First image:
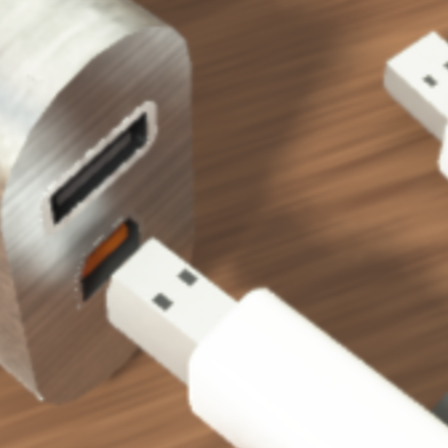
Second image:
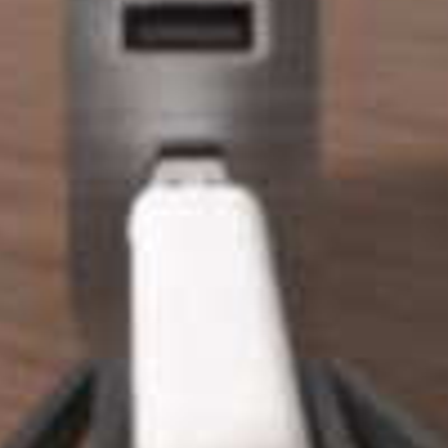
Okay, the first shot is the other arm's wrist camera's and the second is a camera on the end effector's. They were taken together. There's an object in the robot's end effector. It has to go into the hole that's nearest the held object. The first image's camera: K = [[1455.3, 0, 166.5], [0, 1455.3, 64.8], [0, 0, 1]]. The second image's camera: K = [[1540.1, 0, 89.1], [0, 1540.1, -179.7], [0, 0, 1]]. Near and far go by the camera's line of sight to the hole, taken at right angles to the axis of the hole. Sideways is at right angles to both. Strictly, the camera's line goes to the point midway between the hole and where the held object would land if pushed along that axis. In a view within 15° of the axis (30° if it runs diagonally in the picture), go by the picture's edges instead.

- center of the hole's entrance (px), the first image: x=110, y=256
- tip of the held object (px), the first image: x=132, y=274
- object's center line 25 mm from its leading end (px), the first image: x=333, y=433
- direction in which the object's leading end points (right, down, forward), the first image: [-0.74, -0.52, 0.43]
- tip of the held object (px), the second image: x=190, y=196
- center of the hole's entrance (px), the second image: x=189, y=182
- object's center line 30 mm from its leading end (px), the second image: x=208, y=368
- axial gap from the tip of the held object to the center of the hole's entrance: 3.1 mm
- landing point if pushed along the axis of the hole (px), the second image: x=189, y=182
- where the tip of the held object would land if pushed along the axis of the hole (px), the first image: x=110, y=256
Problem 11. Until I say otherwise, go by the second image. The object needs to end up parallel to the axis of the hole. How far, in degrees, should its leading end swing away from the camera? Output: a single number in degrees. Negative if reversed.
0
